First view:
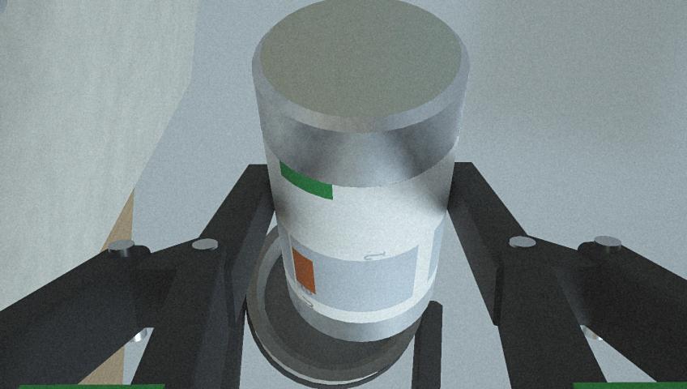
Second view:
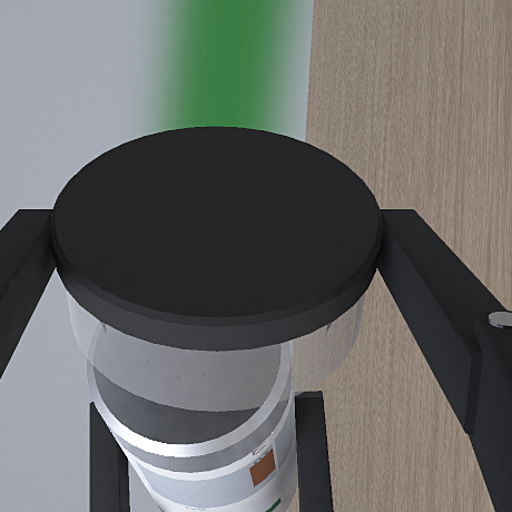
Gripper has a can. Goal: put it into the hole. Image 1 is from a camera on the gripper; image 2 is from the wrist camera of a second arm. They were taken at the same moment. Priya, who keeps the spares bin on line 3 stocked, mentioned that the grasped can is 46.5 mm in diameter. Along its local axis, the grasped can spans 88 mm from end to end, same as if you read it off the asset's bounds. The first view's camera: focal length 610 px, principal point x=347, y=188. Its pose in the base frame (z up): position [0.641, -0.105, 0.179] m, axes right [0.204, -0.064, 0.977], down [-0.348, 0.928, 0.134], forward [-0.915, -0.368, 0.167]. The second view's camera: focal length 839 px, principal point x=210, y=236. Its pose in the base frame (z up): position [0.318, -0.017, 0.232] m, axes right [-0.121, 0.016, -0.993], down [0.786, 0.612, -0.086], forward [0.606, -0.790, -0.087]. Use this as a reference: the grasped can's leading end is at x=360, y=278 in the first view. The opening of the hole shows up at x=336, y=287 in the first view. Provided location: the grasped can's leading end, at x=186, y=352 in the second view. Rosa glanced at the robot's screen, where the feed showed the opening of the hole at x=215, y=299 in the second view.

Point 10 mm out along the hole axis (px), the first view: x=338, y=281
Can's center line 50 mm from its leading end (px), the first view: x=360, y=171
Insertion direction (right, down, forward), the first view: [-0.08, 0.36, 0.93]
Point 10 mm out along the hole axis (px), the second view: x=215, y=332
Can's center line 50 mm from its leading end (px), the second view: x=211, y=428
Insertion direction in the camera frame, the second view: [0.00, -0.79, -0.61]
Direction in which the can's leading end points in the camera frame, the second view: [-0.11, -0.53, -0.84]
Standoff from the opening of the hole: 16.1 mm
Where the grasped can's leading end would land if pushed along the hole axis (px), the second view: x=185, y=298
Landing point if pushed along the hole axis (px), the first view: x=355, y=288

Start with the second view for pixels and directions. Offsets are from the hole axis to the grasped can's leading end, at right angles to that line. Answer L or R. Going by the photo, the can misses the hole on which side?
L

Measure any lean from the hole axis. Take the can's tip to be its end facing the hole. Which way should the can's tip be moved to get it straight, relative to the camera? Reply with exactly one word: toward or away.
away

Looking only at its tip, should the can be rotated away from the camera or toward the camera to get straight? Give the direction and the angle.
Away from the camera, 20°

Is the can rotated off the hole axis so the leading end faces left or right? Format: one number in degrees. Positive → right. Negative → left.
-7

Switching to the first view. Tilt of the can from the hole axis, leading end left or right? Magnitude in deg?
Right, 5°

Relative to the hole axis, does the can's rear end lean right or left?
Left
